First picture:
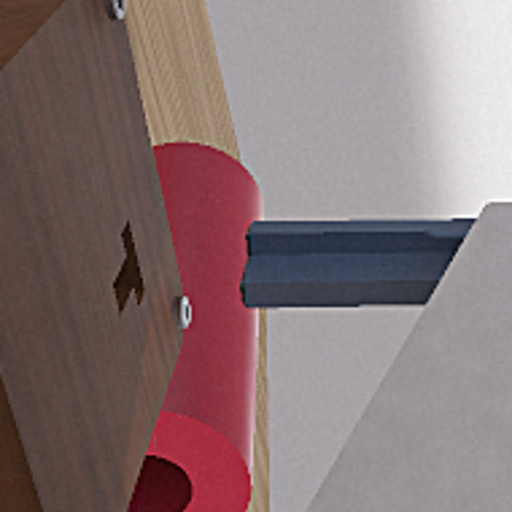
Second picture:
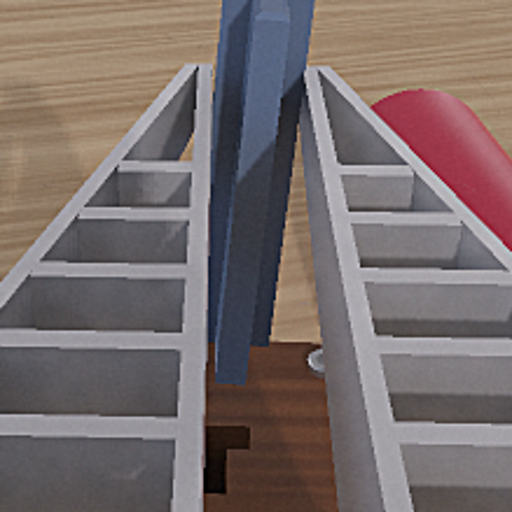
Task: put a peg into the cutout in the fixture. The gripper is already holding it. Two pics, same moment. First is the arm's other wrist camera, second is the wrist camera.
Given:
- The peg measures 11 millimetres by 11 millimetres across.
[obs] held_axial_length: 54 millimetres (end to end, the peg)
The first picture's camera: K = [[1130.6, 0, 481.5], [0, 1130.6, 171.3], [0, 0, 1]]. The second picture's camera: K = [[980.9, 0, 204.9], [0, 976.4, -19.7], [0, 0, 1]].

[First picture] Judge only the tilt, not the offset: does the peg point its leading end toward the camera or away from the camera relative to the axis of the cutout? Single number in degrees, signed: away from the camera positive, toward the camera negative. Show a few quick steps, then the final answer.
If it were straight, the peg would be seen about 79° from end-on
It's seen about 81° from end-on
Its back end leans 81 - 79 = 2° away from the camera, so its leading end points toward the camera
Answer: -2
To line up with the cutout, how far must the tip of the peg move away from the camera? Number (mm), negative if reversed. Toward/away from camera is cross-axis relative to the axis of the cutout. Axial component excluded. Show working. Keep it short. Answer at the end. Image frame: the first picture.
The first picture: leading end at [245, 274], cutout at [127, 277]
The second picture: leading end at [229, 358], cutout at [209, 458]
Let g be the gap along the axis, d the offset away from the first picture's camera, and s the offset downward in the first picture
s ≈ 0.9 mm
In the first picture it looks 15.8 mm out along the axis: 0.96 g + 0.29 d = 15.8
In the second picture it looks 2.6 mm across the axis (right is positive): 0.51 d + 0.86 s = 2.6
Solving: g = 15.4 mm, d = 3.6 mm
Answer: -3.6
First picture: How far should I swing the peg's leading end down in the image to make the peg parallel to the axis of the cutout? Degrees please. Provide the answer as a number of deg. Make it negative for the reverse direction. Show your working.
Leading end at [245, 274]
20 mm back along its center line: [388, 272]
If it were straight, that would be at [387, 263]
The difference has a component of 9.0 px down in the image
At about 7.12 px/mm, that's 9.0 / 7.12 = 1.3 mm
Its back end leans asin(1.3 / 20) = 4° that way, so its leading end points up in the image
Answer: 4
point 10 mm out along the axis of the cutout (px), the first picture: [200, 271]
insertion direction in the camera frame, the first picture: [-1.00, 0.08, -0.01]
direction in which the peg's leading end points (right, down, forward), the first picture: [-1.00, 0.01, -0.05]
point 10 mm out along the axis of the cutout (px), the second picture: [209, 403]
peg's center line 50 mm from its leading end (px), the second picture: [267, 27]
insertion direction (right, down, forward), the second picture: [-0.01, 0.93, 0.36]
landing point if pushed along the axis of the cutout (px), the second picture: [227, 444]
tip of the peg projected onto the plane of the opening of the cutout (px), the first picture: [135, 283]
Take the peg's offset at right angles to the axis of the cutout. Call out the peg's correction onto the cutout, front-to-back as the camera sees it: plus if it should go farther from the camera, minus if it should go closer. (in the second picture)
-2.6 mm
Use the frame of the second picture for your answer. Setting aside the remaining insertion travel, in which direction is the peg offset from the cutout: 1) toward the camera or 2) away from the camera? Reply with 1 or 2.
2
